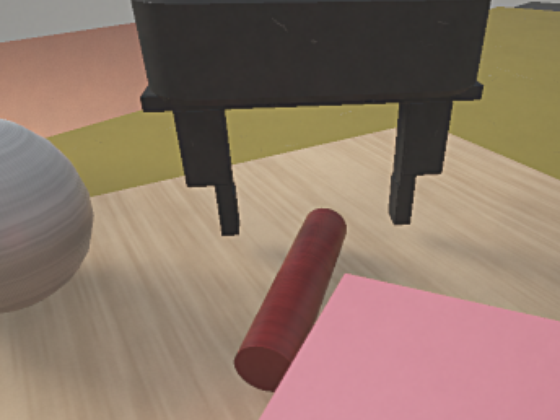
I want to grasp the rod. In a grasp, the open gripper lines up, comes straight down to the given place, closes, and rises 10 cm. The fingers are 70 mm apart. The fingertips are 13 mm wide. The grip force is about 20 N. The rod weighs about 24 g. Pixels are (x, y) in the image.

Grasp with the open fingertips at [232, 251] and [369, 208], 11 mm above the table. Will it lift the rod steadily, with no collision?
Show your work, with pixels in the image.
Way in: clear.
The fingers overlap it by 9 mm from their tips.
They meet a corner or a slope.
That's too steep for friction to hold.
Answer: No.
